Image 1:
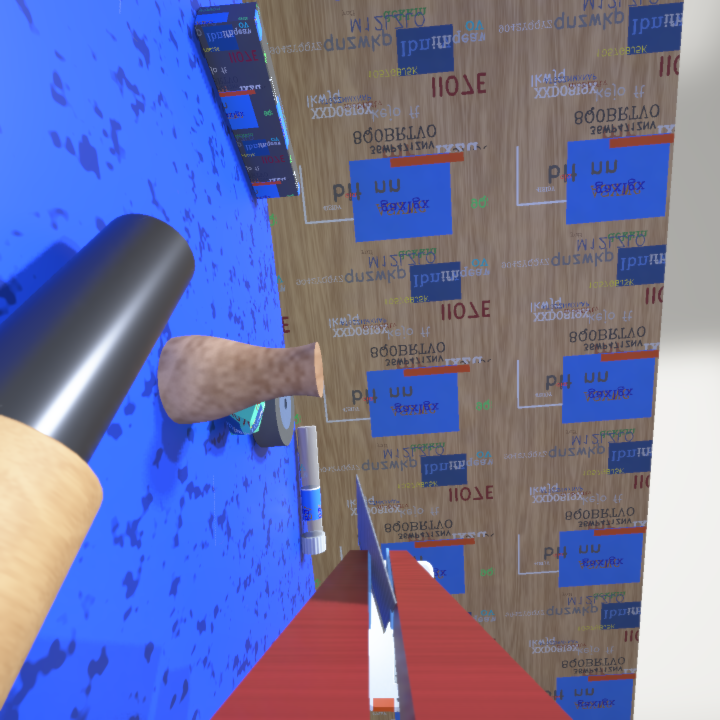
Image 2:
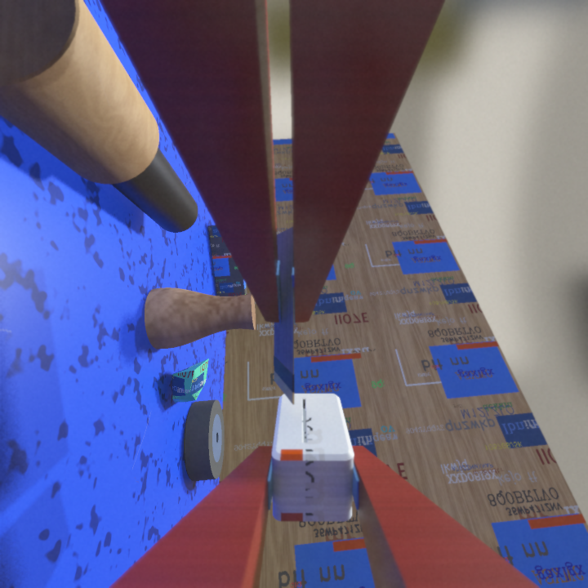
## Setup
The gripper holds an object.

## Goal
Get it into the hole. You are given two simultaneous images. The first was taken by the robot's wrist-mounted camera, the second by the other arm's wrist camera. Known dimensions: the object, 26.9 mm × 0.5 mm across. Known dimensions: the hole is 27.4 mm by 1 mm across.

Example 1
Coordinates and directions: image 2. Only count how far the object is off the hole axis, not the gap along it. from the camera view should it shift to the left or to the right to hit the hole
to the right
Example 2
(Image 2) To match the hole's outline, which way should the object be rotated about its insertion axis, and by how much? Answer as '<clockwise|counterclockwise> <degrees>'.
clockwise 18
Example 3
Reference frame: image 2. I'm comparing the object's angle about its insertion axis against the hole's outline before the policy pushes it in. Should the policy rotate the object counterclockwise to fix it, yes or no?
No.
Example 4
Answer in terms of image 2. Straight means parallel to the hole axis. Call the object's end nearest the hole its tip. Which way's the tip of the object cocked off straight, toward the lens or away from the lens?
Toward
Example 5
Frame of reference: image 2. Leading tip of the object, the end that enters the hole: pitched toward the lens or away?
Toward the lens
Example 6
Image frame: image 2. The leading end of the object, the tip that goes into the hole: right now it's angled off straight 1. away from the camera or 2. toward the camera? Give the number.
2
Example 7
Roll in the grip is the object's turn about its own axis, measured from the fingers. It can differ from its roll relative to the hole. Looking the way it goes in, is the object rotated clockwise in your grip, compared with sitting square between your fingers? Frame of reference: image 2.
No
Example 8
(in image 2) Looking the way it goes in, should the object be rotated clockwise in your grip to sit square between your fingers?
Yes
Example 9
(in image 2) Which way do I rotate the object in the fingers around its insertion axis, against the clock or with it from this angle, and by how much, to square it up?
With the clock, 18°
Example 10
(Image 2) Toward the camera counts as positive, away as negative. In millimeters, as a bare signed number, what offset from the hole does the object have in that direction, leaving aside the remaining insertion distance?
-11.4
